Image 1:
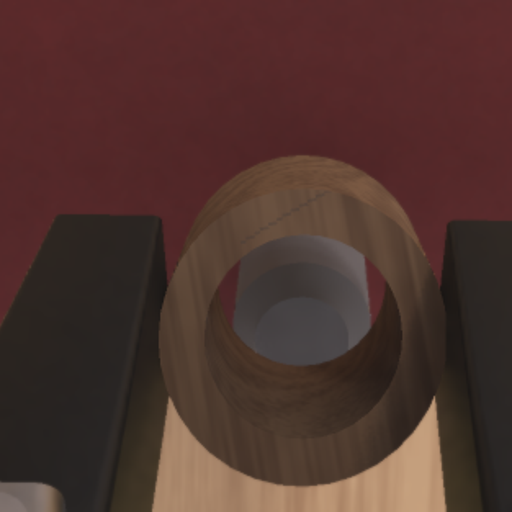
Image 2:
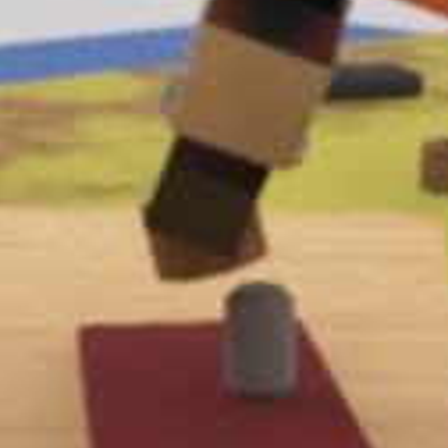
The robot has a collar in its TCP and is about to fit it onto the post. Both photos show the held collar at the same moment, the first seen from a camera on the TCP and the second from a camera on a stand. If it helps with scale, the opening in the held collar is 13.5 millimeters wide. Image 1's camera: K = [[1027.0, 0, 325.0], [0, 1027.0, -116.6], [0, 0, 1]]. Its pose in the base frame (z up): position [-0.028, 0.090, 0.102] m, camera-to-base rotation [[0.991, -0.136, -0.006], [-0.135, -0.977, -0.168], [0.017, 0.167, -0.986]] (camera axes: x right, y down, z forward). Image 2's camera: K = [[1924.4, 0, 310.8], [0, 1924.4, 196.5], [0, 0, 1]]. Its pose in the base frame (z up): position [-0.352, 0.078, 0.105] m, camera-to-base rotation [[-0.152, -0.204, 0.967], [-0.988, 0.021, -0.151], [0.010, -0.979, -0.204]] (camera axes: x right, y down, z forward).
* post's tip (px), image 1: (301, 340)
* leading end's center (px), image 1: (302, 279)
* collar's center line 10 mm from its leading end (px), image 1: (303, 322)
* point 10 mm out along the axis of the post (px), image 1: (300, 420)
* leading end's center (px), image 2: (213, 265)
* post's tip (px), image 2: (259, 286)
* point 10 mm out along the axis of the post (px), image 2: (260, 229)
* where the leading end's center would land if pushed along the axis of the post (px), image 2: (213, 286)
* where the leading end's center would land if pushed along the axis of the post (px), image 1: (302, 254)

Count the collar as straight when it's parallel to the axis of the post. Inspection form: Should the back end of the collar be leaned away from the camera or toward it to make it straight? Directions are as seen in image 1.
The back end should be leaned 14° away from the camera.

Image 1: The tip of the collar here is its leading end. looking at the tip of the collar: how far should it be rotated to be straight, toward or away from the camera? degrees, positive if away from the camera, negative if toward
-14°

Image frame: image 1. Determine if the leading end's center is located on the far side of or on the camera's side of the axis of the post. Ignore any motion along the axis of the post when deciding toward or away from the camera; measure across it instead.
camera's side

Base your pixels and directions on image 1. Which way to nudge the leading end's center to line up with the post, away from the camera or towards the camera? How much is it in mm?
away, 7.9 mm

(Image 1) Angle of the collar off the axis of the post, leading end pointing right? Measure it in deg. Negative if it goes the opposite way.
-1

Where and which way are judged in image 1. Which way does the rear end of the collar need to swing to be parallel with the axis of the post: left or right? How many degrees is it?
left, 1°
